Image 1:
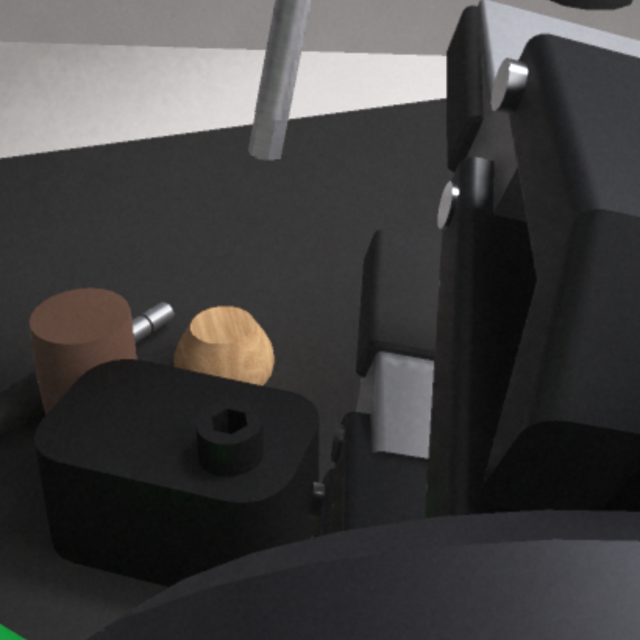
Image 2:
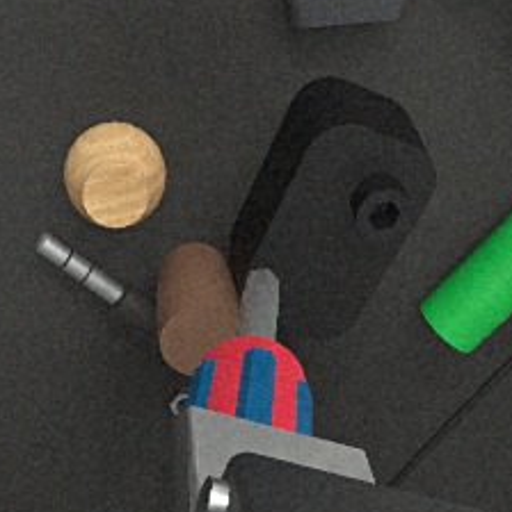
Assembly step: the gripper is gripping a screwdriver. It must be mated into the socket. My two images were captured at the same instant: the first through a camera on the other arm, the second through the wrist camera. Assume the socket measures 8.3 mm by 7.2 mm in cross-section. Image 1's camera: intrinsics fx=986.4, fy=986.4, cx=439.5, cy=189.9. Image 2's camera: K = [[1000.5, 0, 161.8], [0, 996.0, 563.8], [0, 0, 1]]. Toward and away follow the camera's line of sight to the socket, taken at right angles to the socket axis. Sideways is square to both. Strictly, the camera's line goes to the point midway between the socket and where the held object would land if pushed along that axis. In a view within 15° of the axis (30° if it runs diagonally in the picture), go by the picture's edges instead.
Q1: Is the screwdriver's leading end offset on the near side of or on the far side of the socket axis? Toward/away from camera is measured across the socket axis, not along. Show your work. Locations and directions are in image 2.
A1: Image 2: tip at (261, 284), socket at (384, 215)
Image 1: tip at (263, 156), socket at (229, 421)
Let g be the gap along the axis, d the offset away from image 2's camera, and s the offset to the right in image 2
s ≈ -31.1 mm
In image 2 it looks 1.6 mm out along the axis: 0.5 g + 0.86 d + 0.1 s = 1.6
In image 1 it looks 57.9 mm out along the axis: 0.75 g - 0.2 d - 0.63 s = 57.9
Solving: g = 45.5 mm, d = -21.0 mm
=> near side
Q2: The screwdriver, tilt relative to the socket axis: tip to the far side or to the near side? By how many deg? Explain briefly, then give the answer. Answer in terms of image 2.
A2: Tip at (261, 284)
50 mm back along its center line: (250, 379)
If it were straight, that would be at (291, 426)
The difference has a component of 52.3 px to the near side
At about 4.46 px/mm, that's 52.3 / 4.46 = 11.7 mm
Its back end leans asin(11.7 / 50) = 14° that way, so its tip points to the far side
=> 14° to the far side
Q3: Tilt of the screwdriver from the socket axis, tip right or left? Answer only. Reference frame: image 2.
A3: right
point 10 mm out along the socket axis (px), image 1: (227, 385)
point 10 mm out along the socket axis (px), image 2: (391, 234)
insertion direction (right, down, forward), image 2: [-0.04, -0.72, 0.70]
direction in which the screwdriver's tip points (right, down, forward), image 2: [0.12, -0.57, 0.81]
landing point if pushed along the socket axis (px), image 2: (242, 189)
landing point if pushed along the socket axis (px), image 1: (267, 319)
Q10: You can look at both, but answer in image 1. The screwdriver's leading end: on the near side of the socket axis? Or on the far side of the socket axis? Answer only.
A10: far side
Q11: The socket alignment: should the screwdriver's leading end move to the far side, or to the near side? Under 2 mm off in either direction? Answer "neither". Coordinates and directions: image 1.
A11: near side
